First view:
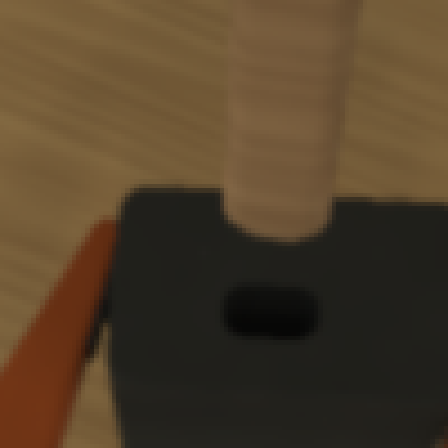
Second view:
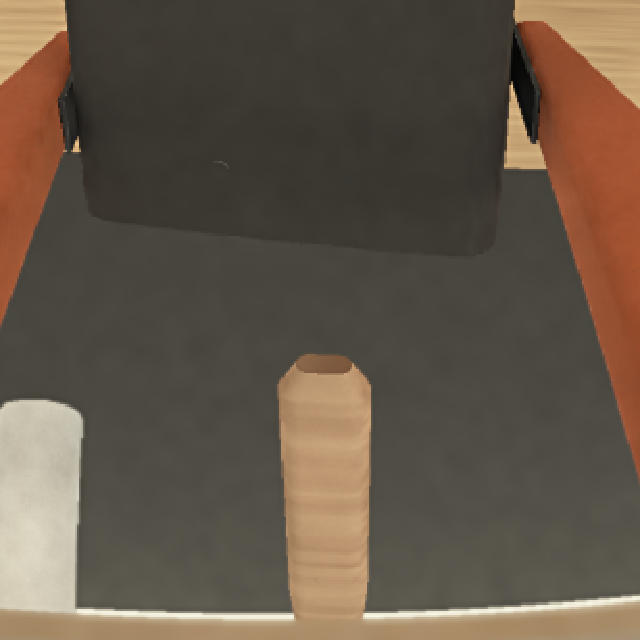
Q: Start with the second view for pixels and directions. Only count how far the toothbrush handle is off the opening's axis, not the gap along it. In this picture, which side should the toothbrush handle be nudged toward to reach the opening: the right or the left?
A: It should be nudged toward the left.
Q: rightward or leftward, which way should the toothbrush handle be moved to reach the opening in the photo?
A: leftward
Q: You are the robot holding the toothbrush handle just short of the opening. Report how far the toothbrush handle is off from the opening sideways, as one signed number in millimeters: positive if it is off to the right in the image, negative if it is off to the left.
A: +0.6 mm
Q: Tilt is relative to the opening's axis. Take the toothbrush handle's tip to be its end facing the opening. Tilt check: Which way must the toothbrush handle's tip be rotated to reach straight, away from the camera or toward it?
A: The tip must be rotated 3° away from the camera.
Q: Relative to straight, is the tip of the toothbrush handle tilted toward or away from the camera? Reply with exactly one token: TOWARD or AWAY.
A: TOWARD
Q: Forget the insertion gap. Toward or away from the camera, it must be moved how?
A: Toward the camera
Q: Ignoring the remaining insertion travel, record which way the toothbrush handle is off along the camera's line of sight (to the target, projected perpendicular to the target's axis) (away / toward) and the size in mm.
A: Away, 1.3 mm
